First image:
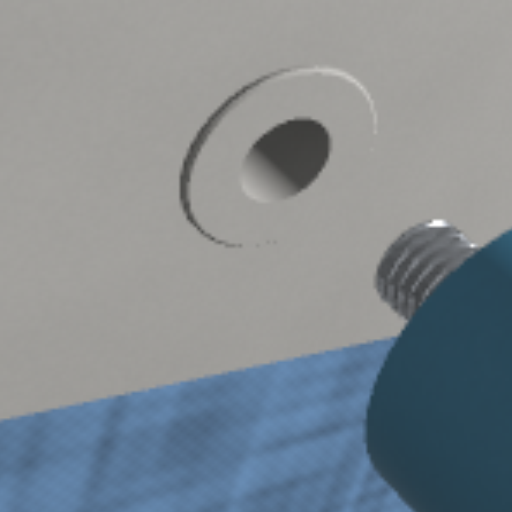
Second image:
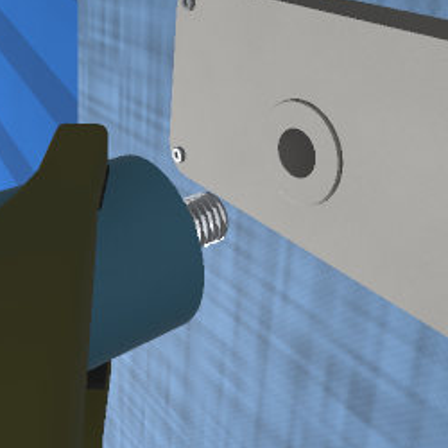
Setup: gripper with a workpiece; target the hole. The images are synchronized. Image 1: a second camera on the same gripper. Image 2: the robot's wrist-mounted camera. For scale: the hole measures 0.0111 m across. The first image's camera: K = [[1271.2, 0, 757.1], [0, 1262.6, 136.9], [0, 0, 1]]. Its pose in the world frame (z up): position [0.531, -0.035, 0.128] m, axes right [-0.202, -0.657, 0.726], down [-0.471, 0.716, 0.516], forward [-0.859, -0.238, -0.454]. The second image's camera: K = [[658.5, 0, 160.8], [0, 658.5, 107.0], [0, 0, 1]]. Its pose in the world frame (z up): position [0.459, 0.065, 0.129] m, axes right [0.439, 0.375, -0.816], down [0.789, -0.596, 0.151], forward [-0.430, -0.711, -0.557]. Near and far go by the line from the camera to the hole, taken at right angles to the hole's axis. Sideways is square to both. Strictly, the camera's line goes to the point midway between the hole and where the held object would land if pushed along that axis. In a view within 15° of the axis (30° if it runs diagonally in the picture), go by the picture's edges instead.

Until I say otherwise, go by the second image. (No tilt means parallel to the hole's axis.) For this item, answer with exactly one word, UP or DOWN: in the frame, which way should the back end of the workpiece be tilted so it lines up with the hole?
UP

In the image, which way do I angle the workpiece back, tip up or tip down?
Tip down

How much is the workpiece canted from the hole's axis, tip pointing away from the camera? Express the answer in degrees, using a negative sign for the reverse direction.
1

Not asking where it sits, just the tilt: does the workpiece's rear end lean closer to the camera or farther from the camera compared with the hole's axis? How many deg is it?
1° closer

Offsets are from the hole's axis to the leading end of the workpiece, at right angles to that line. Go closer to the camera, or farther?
Farther.

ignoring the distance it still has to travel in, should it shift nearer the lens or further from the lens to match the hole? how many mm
further from the lens, 1.0 mm

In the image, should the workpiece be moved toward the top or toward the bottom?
Top

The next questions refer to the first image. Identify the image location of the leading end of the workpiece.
[416, 260]

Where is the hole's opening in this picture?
[286, 161]

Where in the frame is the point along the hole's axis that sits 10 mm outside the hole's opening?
[338, 209]

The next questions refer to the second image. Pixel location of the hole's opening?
[296, 153]

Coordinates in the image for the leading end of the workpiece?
[212, 215]

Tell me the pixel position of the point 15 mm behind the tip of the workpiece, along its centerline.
[149, 239]

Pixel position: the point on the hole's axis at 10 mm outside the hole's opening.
[262, 162]

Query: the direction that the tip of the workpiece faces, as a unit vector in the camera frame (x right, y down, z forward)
[0.79, -0.19, 0.58]

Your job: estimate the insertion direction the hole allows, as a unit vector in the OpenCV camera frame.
[0.82, -0.15, 0.56]

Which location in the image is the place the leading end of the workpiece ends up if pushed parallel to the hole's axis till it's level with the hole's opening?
[309, 184]

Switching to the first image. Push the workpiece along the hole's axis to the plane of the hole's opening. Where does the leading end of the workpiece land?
[263, 119]
